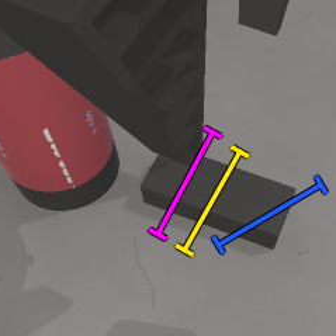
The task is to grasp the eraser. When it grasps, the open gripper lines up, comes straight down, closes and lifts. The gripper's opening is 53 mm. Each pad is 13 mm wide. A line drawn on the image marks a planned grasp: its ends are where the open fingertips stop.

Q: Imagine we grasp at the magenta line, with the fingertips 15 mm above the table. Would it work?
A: No
